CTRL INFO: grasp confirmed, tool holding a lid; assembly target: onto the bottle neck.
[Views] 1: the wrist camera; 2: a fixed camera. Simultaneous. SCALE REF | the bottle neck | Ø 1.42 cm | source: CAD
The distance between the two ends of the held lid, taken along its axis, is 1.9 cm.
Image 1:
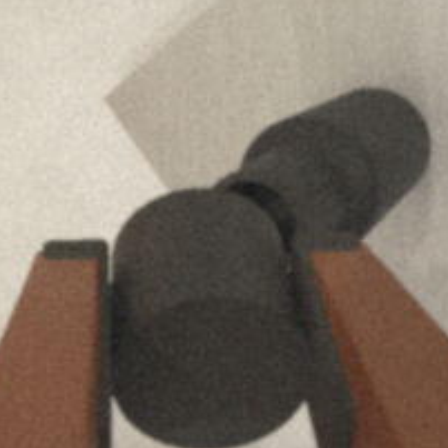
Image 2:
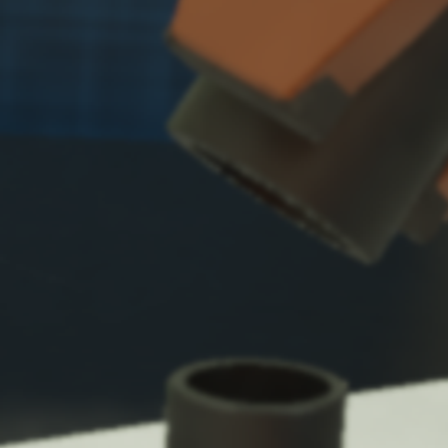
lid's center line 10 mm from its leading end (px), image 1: [204, 316]

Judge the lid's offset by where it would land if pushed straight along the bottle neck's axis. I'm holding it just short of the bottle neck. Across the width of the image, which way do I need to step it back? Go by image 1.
To the right.

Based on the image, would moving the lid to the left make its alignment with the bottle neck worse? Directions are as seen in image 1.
Yes
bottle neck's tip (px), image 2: [258, 383]

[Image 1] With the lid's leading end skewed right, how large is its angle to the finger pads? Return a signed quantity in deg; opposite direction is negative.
0
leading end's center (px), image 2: [269, 196]

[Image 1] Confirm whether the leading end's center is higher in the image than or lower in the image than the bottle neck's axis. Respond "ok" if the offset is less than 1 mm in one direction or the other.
ok

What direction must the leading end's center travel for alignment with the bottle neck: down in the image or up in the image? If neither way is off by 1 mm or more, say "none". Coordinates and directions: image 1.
none

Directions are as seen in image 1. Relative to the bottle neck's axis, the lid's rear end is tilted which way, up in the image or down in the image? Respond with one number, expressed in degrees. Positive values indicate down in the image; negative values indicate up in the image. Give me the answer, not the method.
19

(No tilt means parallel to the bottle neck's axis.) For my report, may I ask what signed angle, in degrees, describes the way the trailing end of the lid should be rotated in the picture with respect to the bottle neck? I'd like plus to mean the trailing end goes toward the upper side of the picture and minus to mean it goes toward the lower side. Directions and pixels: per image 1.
+19°
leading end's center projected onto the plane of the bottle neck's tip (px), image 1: [243, 227]
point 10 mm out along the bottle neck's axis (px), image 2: [267, 258]
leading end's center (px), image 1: [196, 258]
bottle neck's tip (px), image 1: [251, 226]
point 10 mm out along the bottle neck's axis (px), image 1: [221, 245]
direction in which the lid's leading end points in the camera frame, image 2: [-0.53, 0.83, -0.18]
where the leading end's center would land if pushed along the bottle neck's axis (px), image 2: [256, 387]
